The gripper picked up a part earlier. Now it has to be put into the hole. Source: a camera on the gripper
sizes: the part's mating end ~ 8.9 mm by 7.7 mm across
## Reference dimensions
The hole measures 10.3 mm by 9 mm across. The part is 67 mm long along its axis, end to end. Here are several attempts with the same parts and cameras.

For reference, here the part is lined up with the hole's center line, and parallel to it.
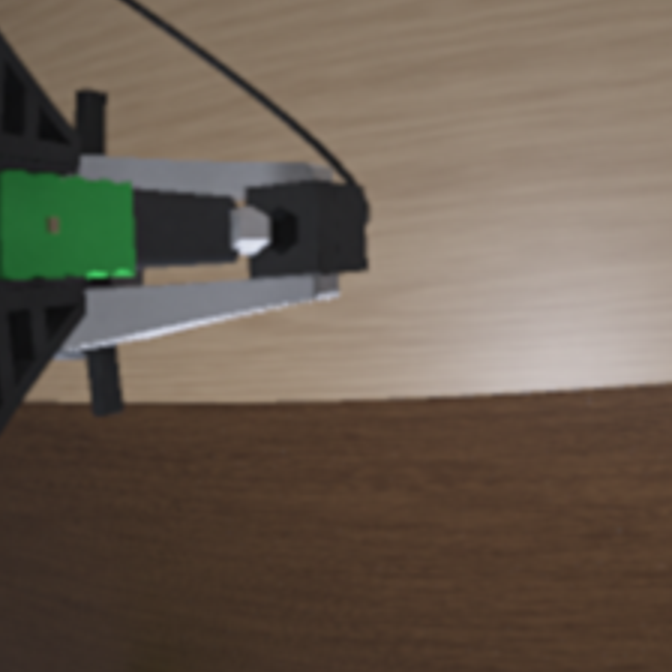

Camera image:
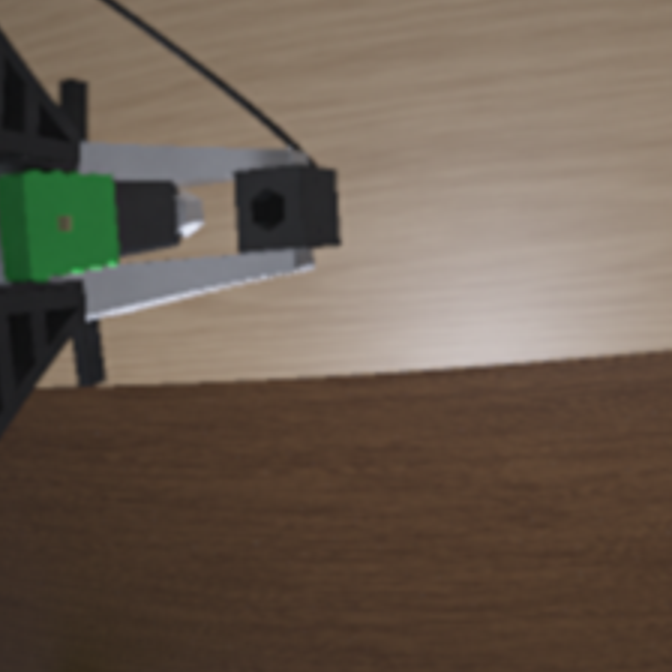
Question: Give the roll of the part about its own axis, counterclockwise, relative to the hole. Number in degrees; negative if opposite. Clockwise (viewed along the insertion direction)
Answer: 0
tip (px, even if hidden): (186, 212)
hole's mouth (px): (267, 209)

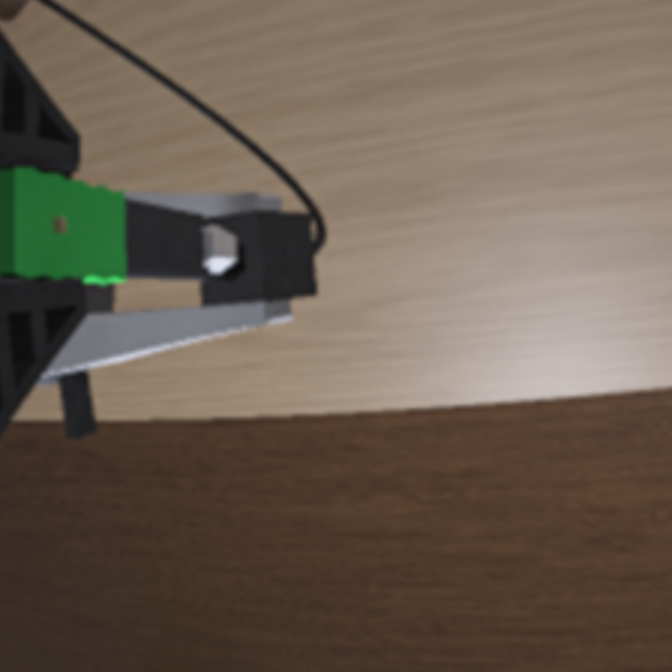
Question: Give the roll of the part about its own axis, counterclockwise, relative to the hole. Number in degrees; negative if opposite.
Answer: -1
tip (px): (219, 249)
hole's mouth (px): (228, 260)

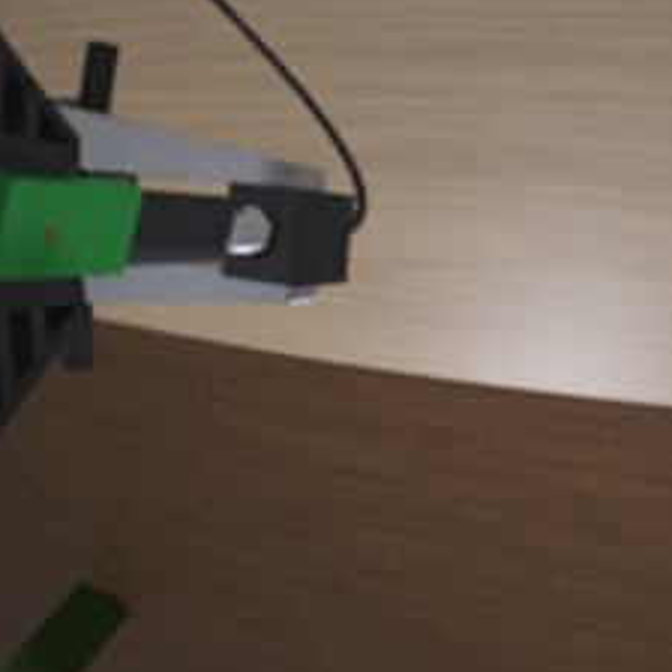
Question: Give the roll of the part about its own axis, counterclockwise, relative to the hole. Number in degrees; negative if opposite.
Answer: -13
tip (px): (253, 230)
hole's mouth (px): (257, 233)

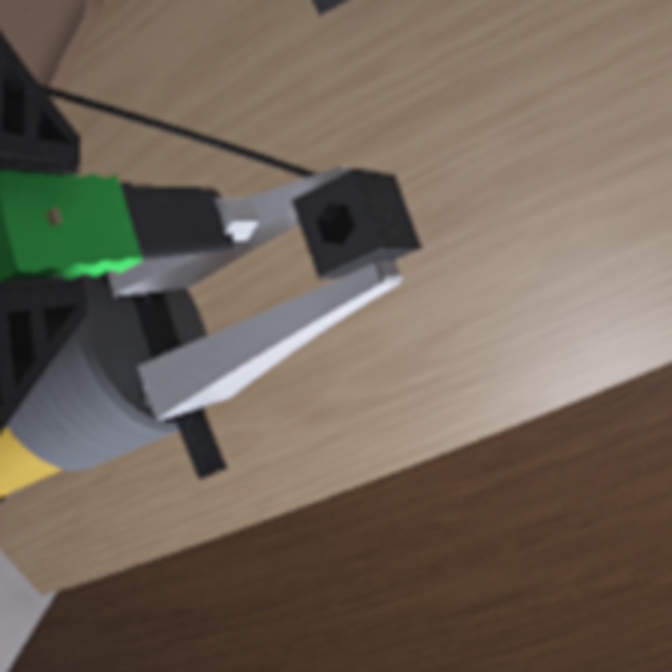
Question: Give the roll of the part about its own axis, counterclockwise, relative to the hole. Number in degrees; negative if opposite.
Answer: -1
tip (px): (240, 218)
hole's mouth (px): (335, 223)
